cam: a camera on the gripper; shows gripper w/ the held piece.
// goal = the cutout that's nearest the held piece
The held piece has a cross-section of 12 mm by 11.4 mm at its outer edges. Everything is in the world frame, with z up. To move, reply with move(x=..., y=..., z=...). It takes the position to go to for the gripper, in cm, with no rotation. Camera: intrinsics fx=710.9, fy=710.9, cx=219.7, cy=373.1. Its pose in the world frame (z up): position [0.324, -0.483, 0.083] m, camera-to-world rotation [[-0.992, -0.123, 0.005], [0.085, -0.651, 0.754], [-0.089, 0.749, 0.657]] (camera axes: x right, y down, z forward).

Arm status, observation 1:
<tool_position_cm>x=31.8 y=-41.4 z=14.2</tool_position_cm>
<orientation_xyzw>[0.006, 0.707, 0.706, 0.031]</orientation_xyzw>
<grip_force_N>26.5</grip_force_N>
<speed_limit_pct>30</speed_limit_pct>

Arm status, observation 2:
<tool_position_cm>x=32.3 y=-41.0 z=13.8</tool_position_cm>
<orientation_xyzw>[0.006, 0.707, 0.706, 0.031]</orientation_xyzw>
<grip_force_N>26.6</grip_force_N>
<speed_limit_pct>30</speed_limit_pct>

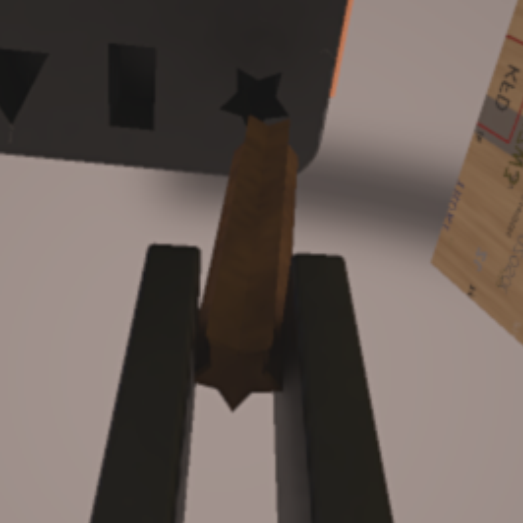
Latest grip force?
26.6 N

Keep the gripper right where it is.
move(x=32.3, y=-41.0, z=13.8)
